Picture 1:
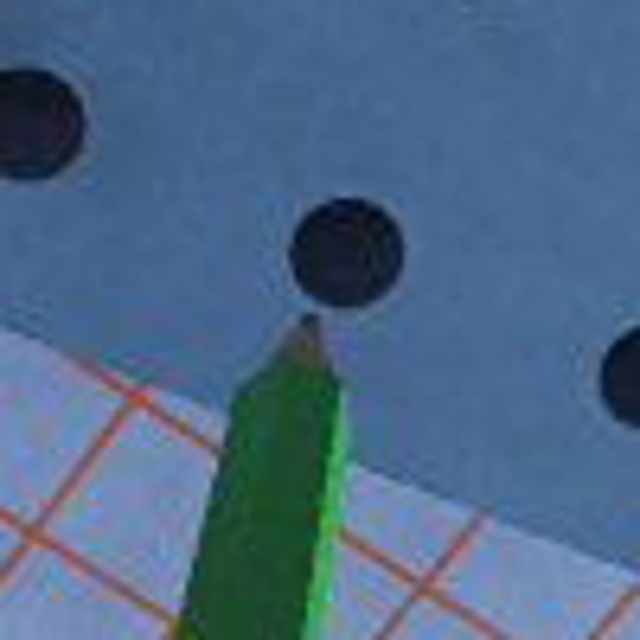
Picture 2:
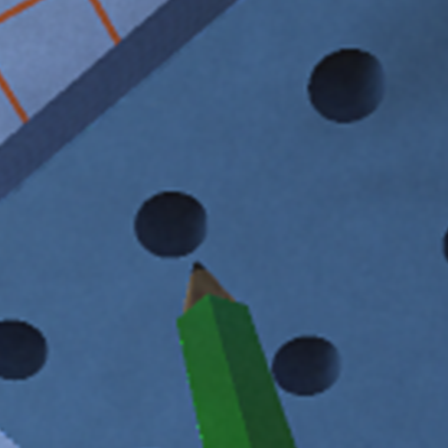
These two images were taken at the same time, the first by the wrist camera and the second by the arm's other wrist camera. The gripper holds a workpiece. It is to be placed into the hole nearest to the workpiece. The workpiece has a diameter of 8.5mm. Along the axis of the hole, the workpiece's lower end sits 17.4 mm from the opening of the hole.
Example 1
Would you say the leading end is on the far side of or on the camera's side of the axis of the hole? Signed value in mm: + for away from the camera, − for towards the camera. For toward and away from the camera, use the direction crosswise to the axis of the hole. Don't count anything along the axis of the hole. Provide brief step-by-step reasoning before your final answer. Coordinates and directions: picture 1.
Picture 1: leading end at (310, 317), hole at (347, 254)
Picture 2: leading end at (196, 264), hole at (171, 225)
Let g be the gap along the axis, d the offset away from picture 1's camera, and s the offset to the right in picture 1
s ≈ -3.5 mm
In picture 1 it looks 4.1 mm out along the axis: 0.32 g + 0.95 d + 0.02 s = 4.1
In picture 2 it looks 4.7 mm out along the axis: 0.41 g - 0.32 d + 0.85 s = 4.7
Solving: g = 17.5 mm, d = -1.5 mm
Answer: -1.5

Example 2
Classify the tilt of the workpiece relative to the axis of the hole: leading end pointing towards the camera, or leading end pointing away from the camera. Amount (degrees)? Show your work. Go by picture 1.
Leading end at (310, 317)
50 mm back along its center line: (256, 601)
If it were straight, that would be at (347, 606)
The difference has a component of 16.3 px towards the camera
At about 15.31 px/mm, that's 16.3 / 15.31 = 1.1 mm
Its rear end leans asin(1.1 / 50) = 1° that way, so its leading end points away from the camera
Answer: Away, 1 degree
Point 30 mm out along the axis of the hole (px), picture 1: (370, 389)
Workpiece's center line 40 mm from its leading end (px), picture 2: (240, 422)
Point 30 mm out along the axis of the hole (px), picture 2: (179, 340)
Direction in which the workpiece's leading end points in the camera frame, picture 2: [-0.03, -0.40, 0.92]
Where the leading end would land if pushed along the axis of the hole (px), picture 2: (190, 203)
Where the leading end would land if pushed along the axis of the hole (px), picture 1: (301, 243)
